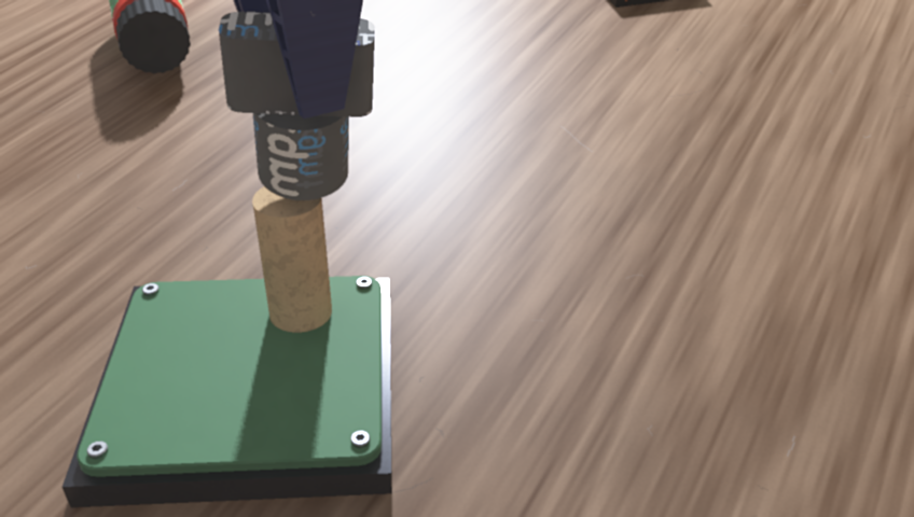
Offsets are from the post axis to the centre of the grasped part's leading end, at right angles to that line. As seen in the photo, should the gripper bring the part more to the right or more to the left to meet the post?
It should bring it more to the left.
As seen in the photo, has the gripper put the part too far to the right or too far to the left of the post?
It has put it too far to the right.
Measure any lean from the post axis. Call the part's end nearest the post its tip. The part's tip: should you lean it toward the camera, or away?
toward
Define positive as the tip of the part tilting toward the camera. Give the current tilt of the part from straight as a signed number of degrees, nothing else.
-9
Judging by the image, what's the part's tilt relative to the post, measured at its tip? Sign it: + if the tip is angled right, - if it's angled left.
-3°
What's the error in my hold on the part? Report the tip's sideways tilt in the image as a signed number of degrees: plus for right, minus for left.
-3°
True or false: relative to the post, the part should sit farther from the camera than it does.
False
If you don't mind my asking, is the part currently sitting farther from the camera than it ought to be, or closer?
farther
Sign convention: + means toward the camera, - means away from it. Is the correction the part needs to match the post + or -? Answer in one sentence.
The correction is +.
